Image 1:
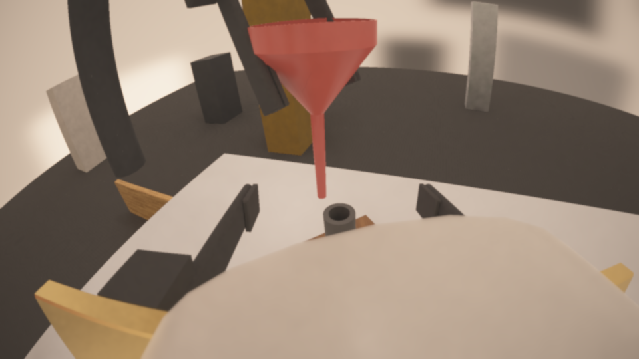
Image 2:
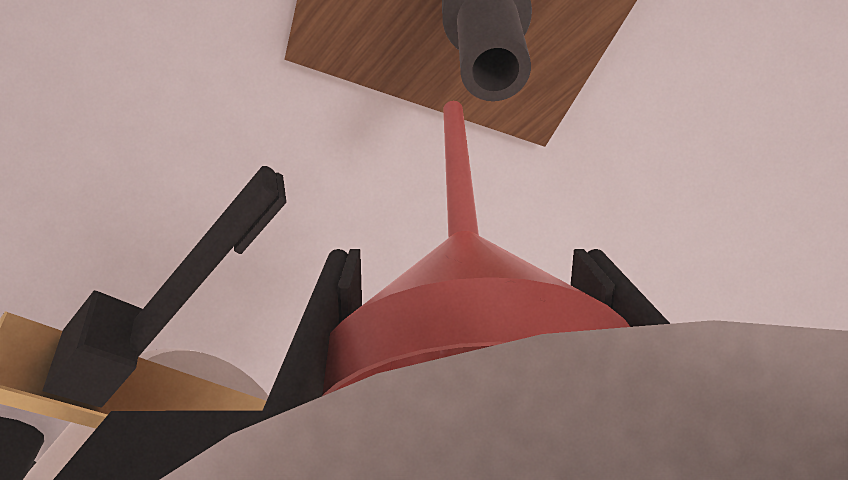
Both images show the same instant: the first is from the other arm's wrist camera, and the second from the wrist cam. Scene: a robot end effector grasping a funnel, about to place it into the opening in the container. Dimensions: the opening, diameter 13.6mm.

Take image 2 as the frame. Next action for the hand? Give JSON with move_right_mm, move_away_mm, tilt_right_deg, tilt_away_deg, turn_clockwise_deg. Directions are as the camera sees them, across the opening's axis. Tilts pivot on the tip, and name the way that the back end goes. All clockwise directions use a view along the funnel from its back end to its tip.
{"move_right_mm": 12.7, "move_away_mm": 2.2, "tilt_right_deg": -1, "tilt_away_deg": -2, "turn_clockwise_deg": 0}
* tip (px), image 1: (321,196)
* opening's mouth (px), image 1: (339,213)
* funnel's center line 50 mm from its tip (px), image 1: (316,109)
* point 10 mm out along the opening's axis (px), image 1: (338,201)
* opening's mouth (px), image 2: (495,70)
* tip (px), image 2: (452,109)
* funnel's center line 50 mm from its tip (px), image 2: (464,248)
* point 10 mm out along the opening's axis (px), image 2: (498,87)
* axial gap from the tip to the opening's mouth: 22 mm
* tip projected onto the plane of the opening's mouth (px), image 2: (451,69)
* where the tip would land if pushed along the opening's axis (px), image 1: (325,224)
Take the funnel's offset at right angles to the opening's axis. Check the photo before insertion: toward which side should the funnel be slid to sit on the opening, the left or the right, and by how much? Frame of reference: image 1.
The right, 9 mm
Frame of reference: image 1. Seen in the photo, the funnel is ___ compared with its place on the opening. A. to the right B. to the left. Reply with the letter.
B
